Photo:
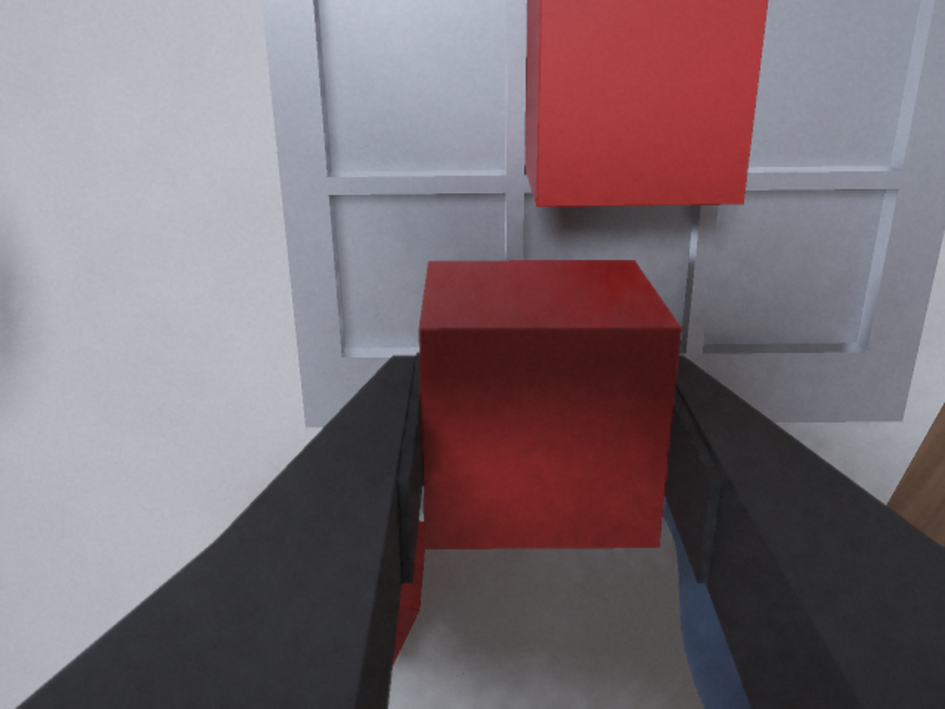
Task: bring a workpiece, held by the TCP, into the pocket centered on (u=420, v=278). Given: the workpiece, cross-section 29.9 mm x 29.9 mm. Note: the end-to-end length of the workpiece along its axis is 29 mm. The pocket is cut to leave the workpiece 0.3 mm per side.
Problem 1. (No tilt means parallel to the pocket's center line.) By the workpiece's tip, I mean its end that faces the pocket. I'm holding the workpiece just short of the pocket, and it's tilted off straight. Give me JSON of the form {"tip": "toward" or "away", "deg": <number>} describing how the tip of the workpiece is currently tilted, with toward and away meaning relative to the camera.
{"tip": "away", "deg": 2}
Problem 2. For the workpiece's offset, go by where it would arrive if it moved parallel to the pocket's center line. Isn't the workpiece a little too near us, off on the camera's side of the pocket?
No
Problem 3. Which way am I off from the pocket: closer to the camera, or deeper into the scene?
Deeper into the scene.
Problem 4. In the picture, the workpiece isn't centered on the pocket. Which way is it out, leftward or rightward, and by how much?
Rightward, 18 mm
